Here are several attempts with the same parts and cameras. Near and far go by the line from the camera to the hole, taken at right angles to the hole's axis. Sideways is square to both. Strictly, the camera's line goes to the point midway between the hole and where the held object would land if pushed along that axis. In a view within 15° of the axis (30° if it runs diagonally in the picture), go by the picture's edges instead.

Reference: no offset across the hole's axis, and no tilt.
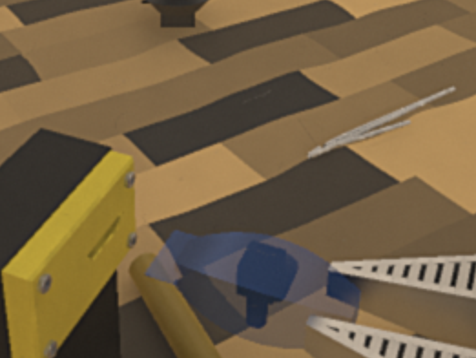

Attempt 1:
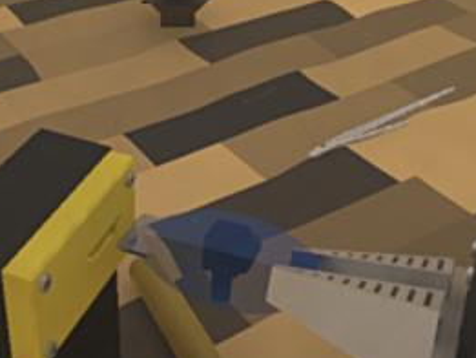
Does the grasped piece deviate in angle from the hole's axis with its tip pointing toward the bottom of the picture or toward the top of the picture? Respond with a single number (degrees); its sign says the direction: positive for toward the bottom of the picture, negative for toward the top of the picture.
2
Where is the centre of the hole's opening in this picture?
[105, 238]
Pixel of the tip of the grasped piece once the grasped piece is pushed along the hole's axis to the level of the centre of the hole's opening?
[113, 228]

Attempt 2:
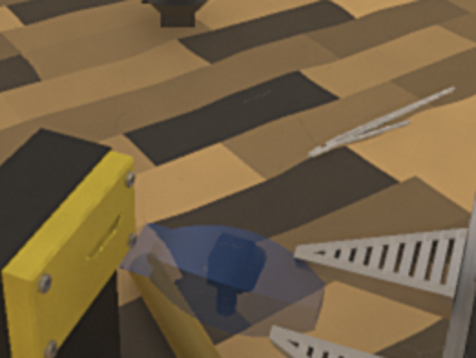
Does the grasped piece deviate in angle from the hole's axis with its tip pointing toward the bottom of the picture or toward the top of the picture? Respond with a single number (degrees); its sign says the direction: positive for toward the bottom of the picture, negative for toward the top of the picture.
0
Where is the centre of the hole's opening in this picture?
[105, 238]
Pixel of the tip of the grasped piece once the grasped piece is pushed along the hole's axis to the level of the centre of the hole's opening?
[112, 240]

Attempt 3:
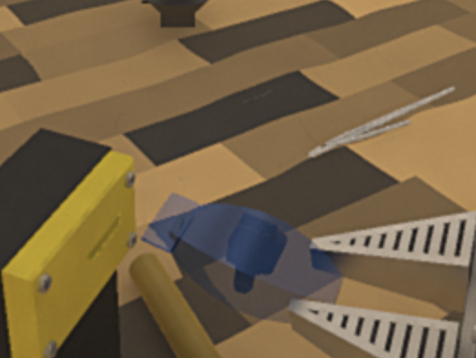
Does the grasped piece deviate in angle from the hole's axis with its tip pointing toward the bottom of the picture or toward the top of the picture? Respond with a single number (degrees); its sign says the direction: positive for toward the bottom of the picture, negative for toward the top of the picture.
-7
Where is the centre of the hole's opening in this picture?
[105, 238]
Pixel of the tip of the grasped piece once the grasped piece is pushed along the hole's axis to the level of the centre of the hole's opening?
[124, 208]

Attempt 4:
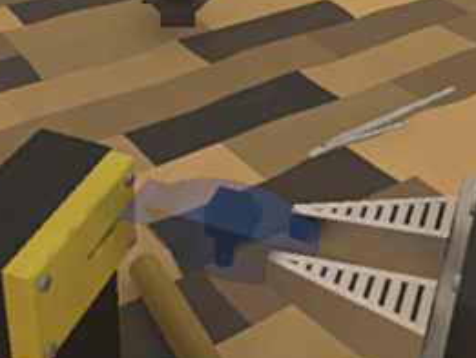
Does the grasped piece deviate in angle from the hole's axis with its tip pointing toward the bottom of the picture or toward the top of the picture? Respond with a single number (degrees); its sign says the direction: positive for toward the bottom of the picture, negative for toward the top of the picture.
0
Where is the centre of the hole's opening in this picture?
[105, 238]
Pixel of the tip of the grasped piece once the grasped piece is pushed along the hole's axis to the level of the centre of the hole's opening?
[126, 198]

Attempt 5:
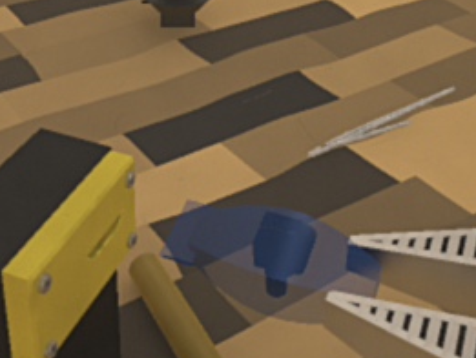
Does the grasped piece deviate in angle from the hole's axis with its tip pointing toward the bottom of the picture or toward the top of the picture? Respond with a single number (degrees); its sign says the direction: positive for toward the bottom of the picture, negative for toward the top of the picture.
0
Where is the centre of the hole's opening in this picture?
[105, 238]
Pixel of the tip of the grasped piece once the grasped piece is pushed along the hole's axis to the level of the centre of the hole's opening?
[104, 209]

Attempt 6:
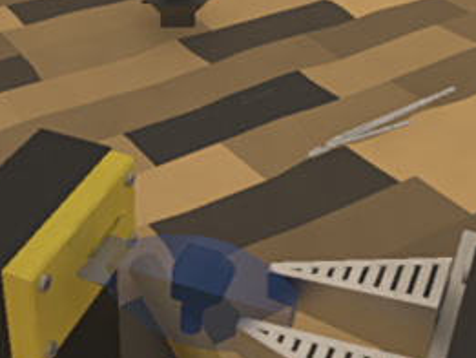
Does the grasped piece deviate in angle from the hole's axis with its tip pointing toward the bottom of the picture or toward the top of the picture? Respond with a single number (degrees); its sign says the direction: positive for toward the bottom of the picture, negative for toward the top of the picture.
1
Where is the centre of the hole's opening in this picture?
[105, 238]
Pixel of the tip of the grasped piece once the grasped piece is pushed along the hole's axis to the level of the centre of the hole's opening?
[80, 254]

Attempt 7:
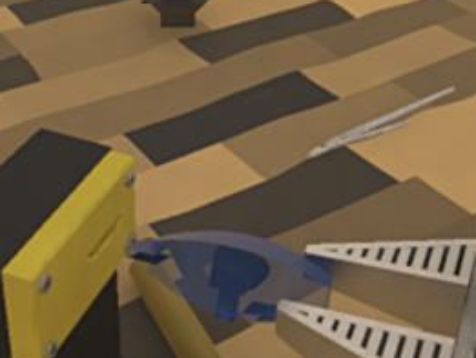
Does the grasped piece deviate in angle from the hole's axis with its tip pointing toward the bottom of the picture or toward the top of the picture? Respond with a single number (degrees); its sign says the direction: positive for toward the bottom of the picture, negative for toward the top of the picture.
3
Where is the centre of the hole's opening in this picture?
[105, 238]
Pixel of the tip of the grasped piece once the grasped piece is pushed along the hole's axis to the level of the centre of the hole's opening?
[106, 238]
